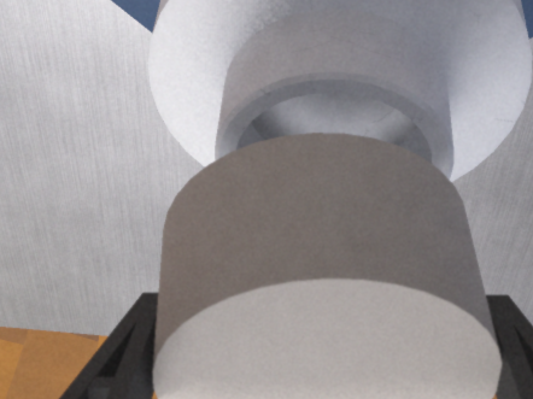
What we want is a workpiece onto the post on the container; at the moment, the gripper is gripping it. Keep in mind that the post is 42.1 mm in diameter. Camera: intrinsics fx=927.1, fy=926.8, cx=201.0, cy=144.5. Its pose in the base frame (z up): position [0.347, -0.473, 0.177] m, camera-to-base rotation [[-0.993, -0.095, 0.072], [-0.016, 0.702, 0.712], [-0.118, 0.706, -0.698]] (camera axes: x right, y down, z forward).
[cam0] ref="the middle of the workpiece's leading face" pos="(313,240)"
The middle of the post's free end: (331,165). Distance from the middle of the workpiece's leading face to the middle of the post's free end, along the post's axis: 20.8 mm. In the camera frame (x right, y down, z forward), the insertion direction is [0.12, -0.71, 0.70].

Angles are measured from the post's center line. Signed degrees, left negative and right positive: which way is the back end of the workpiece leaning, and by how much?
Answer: +5°
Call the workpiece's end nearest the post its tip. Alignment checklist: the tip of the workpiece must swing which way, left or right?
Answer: right
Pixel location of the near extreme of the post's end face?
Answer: (335,79)
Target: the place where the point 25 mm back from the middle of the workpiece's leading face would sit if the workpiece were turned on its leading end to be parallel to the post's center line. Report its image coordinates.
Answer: (307,379)
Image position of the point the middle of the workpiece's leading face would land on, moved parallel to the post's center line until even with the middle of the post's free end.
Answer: (317,147)
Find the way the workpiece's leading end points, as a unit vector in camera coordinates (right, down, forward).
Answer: [0.03, -0.70, 0.72]
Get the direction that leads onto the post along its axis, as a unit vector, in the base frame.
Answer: [0.00, 0.00, -1.00]
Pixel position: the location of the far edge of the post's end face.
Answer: (328,237)
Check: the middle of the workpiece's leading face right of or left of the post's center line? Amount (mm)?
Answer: left, 2.7 mm
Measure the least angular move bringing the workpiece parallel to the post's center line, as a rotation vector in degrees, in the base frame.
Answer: [-1, 5, 0]
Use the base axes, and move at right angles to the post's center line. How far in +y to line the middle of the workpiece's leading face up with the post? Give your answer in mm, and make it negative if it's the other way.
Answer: 4.1
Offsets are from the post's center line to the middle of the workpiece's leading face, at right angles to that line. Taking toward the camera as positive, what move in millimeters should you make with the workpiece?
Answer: -4.4 mm
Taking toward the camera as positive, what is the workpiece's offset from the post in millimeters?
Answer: 4.4 mm
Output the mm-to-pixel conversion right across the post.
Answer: 5.7
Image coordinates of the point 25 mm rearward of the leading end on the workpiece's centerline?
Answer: (324,378)
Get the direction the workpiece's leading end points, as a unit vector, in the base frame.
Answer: [0.09, 0.02, -1.00]
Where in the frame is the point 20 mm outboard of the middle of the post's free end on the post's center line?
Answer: (329,254)
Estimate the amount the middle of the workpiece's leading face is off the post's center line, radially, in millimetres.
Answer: 5.1 mm
